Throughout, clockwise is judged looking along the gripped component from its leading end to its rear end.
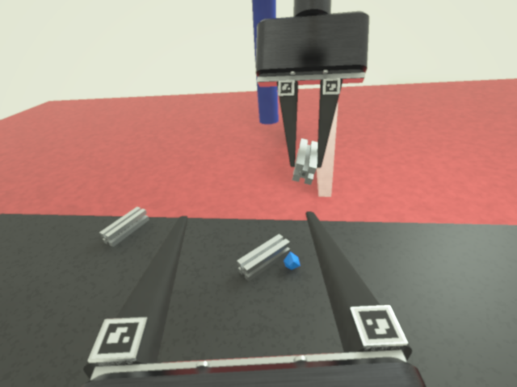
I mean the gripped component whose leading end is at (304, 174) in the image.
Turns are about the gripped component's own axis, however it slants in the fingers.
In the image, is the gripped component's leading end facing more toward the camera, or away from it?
Toward

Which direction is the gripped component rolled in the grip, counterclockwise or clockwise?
Clockwise
